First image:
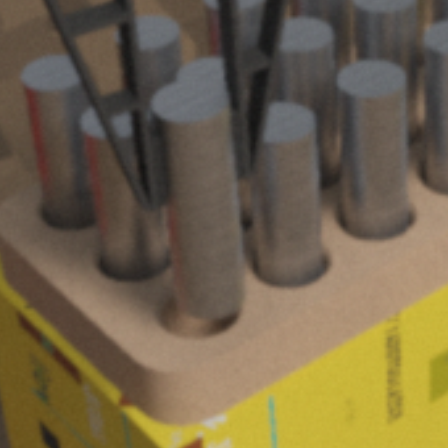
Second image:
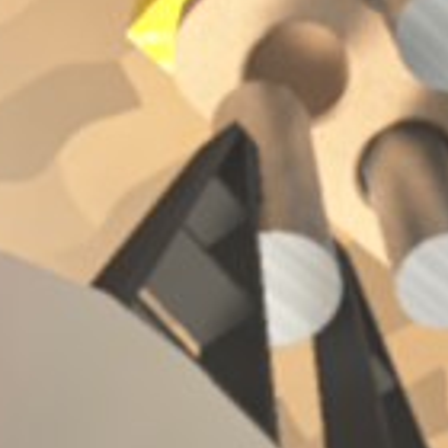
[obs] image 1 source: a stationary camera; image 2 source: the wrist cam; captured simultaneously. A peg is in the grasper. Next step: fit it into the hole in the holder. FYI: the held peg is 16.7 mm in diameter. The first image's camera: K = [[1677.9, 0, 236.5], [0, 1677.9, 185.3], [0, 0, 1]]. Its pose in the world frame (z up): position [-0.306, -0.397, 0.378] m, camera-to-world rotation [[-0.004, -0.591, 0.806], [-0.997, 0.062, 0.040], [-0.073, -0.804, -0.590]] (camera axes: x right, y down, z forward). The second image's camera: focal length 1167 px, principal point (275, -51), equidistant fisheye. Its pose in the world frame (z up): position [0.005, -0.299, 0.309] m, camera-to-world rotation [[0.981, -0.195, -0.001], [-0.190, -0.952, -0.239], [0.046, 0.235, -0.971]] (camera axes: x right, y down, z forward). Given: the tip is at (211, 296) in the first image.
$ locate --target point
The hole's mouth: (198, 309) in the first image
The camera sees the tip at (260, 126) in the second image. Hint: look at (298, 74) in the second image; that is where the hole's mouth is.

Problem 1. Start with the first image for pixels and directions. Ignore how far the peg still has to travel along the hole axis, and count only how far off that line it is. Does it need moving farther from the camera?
Yes.
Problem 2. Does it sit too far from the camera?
No.
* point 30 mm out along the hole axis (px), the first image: (187, 211)
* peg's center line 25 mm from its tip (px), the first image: (201, 211)
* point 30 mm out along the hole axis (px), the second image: (311, 141)
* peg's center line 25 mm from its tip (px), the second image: (265, 189)
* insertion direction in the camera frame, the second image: [-0.05, -0.23, 0.97]
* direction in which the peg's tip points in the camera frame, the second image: [-0.05, -0.23, 0.97]
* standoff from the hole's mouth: 10.7 mm
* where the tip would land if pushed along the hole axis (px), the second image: (258, 104)
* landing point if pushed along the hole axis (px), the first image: (214, 330)
